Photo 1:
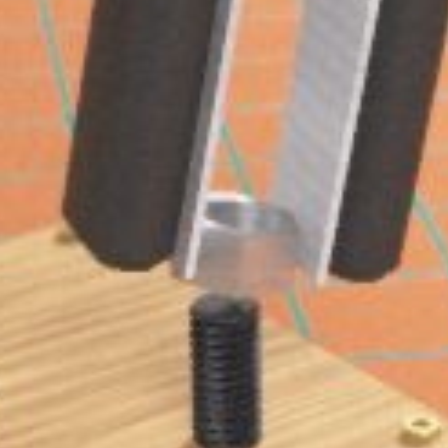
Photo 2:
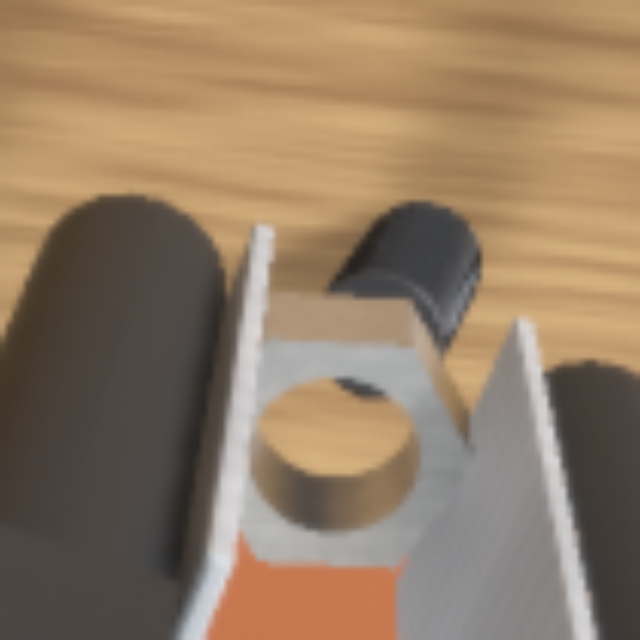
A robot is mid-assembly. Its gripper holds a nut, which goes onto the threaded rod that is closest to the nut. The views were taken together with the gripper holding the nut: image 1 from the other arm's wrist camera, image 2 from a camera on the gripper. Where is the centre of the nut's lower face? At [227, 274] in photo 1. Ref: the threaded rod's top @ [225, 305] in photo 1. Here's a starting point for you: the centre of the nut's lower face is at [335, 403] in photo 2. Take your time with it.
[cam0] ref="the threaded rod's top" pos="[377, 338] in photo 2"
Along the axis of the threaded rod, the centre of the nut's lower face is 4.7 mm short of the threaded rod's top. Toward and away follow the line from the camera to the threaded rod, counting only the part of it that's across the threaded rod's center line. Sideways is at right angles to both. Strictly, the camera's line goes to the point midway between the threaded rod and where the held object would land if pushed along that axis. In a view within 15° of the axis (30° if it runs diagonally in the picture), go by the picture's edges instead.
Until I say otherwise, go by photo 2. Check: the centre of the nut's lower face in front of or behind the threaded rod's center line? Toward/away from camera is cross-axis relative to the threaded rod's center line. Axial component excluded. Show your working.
Photo 2: leading end at [335, 403], threaded rod at [377, 338]
Photo 1: leading end at [227, 274], threaded rod at [225, 305]
Let g be the gap along the axis, d the offset away from photo 2's camera, and s the offset to the right in photo 2
s ≈ -0.2 mm
In photo 2 it looks 4.2 mm out along the axis: 0.36 g + 0.93 d = 4.2
In photo 1 it looks 3.2 mm out along the axis: 0.91 g - 0.41 d + 0.08 s = 3.2
Solving: g = 4.7 mm, d = 2.7 mm
Final answer: Behind

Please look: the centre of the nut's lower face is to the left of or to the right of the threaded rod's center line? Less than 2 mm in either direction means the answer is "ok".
ok

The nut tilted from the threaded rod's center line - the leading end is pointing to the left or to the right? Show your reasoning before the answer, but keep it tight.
Leading end at [335, 403]
10 mm back along its center line: [333, 484]
If it were straight, that would be at [296, 471]
The difference has a component of 38.5 px to the right
At about 19.81 px/mm, that's 38.5 / 19.81 = 1.9 mm
Its back end leans asin(1.9 / 10) = 11° that way, so its leading end points to the left
Final answer: Left
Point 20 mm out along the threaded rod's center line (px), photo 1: [221, 130]
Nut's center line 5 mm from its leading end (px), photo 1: [235, 230]
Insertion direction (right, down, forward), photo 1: [0.00, 0.92, 0.40]
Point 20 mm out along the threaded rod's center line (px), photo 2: [301, 470]
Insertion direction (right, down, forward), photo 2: [0.18, -0.35, 0.92]
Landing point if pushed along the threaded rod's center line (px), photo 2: [352, 374]
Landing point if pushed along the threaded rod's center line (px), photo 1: [228, 315]

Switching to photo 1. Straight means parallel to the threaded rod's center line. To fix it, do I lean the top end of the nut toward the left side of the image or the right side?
Left side

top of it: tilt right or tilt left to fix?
left
